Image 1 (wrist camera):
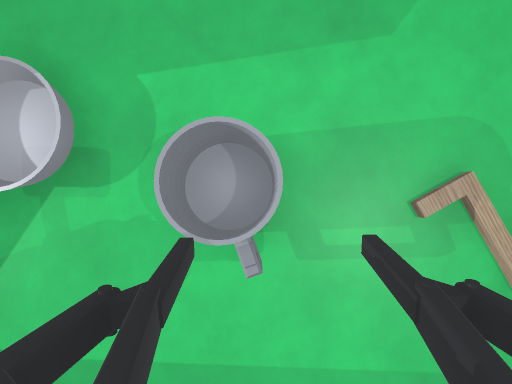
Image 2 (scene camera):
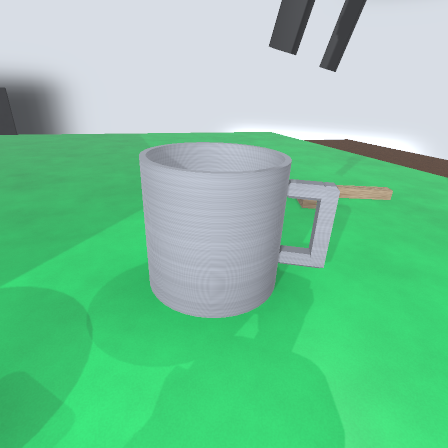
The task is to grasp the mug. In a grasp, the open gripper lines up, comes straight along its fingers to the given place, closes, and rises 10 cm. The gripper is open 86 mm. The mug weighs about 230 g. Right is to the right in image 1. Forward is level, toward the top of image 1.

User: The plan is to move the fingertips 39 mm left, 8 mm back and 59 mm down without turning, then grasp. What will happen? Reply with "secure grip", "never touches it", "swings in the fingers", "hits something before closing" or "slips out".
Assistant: slips out
